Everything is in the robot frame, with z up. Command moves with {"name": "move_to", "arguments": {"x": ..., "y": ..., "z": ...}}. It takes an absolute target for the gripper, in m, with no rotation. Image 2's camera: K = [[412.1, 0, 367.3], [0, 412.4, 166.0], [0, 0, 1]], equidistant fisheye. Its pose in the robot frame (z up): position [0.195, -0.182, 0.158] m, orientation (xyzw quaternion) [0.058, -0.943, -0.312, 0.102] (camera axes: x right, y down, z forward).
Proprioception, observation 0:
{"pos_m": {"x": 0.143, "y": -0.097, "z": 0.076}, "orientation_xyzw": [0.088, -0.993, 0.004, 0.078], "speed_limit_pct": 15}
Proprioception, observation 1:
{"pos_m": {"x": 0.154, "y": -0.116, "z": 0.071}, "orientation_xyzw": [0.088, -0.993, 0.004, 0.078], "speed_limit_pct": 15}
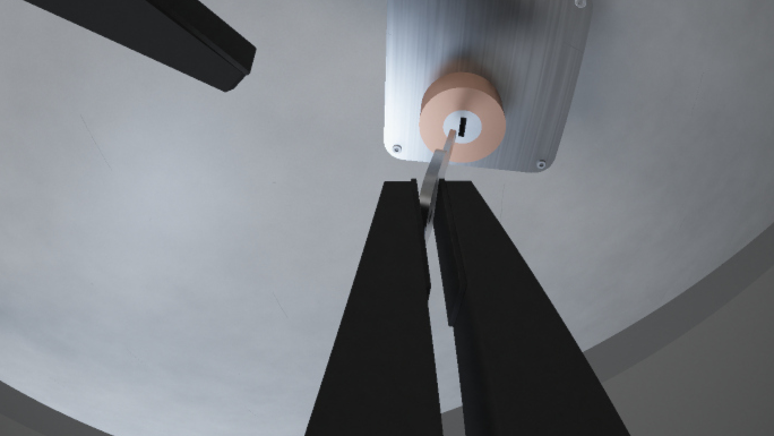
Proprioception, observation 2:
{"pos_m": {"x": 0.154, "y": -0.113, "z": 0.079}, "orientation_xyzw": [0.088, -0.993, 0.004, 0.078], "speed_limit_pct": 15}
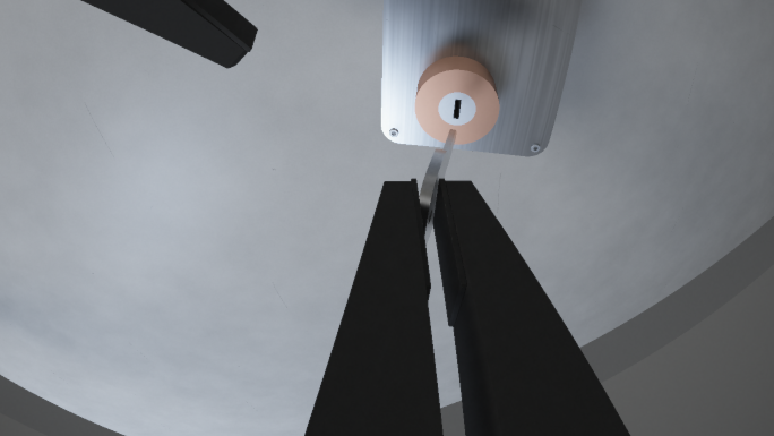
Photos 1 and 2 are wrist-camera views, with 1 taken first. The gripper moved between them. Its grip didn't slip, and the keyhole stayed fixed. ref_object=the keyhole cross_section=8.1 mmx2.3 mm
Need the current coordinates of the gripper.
{"x": 0.154, "y": -0.113, "z": 0.079}
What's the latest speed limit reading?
15%
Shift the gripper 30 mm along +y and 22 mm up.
{"name": "move_to", "arguments": {"x": 0.154, "y": -0.083, "z": 0.101}}
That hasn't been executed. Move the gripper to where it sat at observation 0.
{"name": "move_to", "arguments": {"x": 0.143, "y": -0.097, "z": 0.076}}
